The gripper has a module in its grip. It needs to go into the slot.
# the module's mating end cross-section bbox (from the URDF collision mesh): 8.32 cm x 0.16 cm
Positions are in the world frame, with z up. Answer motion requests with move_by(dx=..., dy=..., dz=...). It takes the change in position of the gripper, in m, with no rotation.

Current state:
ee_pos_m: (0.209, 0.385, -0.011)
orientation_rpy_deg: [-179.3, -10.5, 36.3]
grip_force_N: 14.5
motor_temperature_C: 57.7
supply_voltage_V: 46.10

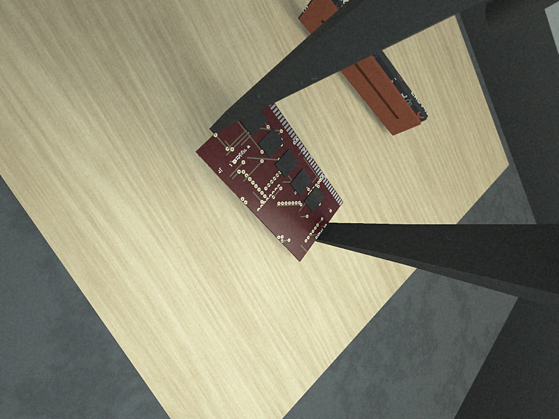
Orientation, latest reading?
[-179.3, -10.5, 36.3]
